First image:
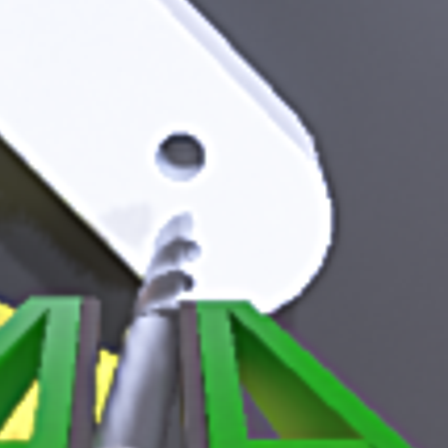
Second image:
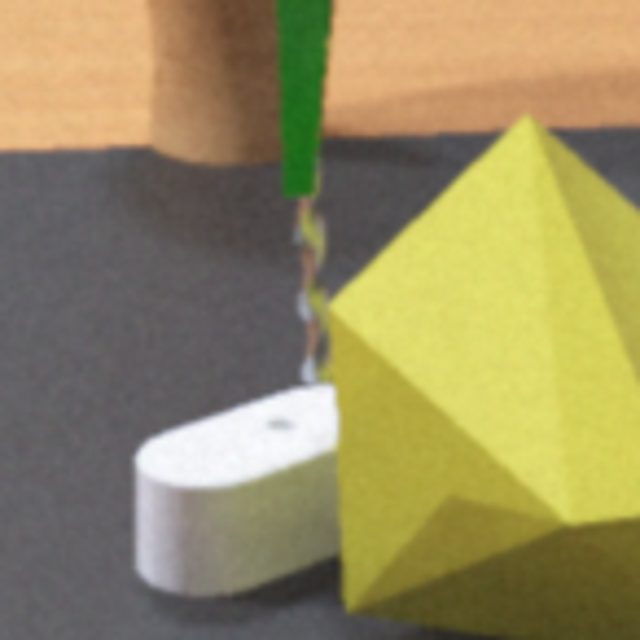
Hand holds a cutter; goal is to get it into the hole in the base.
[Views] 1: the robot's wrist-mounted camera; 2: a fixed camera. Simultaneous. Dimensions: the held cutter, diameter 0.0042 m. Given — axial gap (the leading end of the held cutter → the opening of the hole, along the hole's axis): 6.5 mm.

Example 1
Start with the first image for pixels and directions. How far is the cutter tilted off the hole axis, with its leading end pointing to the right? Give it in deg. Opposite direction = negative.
+3

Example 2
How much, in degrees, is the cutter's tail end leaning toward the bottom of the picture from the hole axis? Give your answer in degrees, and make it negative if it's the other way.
-3

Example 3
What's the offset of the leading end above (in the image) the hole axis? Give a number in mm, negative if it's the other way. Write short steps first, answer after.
Leading end at (181, 233), hole at (180, 158)
Gap along the axis ≈ 6.5 mm
Pushed straight in, it lands at (181, 213)
Its miss has a component of 54.9 px toward the bottom of the picture
Scale that way ≈ 11.0 px/mm
Offset = 54.9 / 11.0 = 5.0 mm
=> -5.0
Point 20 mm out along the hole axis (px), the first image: (179, 220)
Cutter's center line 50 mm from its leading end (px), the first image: (133, 421)
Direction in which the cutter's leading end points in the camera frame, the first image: [0.08, -0.29, 0.95]
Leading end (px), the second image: (318, 381)
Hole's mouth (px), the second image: (282, 424)
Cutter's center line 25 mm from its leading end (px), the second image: (308, 217)
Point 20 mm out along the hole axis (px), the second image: (282, 291)
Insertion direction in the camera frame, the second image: [-0.03, 0.93, 0.36]
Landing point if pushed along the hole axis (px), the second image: (317, 424)
